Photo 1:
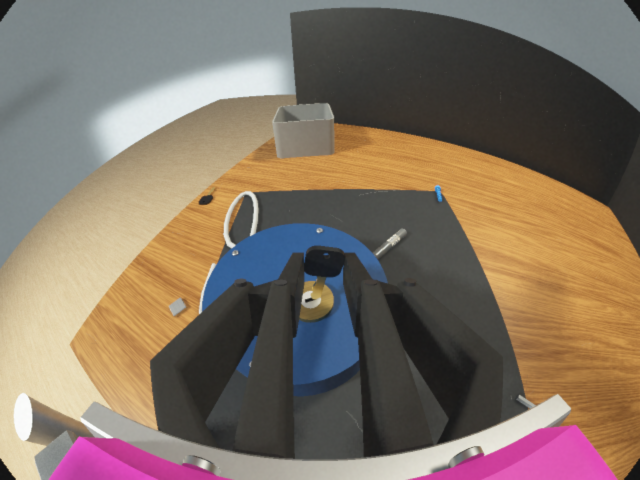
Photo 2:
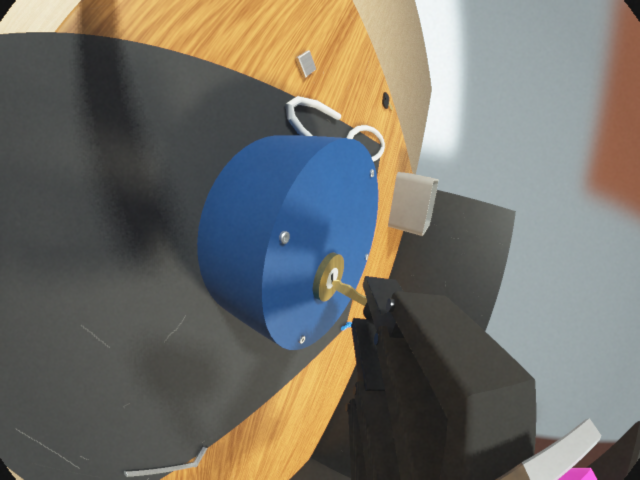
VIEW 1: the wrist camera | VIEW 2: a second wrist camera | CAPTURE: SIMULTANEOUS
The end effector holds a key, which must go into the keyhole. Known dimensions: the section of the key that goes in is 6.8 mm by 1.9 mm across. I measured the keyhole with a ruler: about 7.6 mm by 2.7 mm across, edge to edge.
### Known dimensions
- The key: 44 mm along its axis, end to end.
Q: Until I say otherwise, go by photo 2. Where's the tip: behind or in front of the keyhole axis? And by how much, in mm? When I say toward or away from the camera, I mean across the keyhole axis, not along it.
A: Behind, 2 mm
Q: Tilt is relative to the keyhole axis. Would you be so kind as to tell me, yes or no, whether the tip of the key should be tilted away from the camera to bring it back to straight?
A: Yes
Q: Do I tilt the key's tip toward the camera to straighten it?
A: No.
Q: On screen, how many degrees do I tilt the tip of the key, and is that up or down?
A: 8°, down
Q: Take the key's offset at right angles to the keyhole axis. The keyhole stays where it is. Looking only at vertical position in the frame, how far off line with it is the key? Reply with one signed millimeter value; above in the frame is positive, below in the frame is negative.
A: -2 mm
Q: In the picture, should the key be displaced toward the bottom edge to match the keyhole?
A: No
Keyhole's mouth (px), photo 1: (310, 299)
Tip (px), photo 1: (314, 298)
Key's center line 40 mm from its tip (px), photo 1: (326, 253)
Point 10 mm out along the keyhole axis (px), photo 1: (309, 291)
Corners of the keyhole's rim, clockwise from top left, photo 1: (304, 299), (315, 296), (317, 299), (305, 302)
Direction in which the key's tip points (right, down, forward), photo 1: [-0.17, 0.74, 0.65]
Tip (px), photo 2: (333, 281)
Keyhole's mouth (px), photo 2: (332, 278)
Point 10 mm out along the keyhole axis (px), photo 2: (347, 284)
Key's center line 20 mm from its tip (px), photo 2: (362, 298)
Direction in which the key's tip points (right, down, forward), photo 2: [-0.83, -0.44, 0.34]
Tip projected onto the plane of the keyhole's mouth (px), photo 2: (332, 281)
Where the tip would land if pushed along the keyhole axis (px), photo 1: (314, 298)
